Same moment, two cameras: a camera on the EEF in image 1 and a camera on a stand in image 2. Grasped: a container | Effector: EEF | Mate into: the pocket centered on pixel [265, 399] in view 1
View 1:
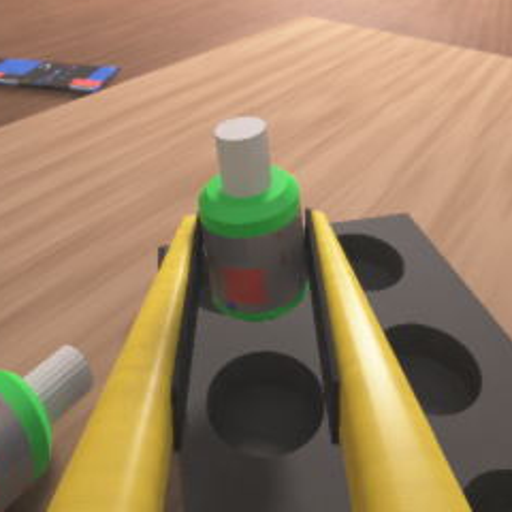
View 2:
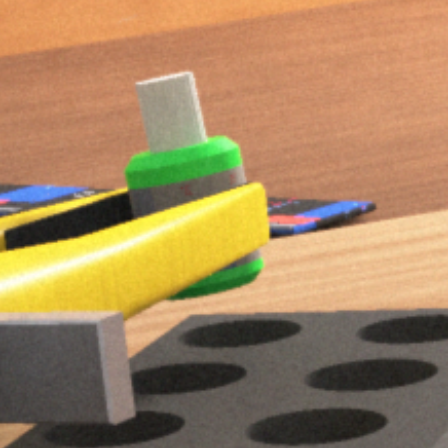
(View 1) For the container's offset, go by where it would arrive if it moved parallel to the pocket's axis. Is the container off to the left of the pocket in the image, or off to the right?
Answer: It's off to the left.
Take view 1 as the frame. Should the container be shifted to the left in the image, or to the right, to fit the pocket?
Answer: It should be shifted to the right.
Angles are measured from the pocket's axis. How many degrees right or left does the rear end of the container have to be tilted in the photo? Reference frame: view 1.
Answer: 8° right.
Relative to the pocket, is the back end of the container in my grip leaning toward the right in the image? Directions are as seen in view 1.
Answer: No
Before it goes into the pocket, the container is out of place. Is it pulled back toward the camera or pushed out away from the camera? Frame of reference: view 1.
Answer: Pushed out
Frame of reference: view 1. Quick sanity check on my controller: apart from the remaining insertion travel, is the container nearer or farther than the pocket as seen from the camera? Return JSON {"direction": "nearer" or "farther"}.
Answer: {"direction": "farther"}
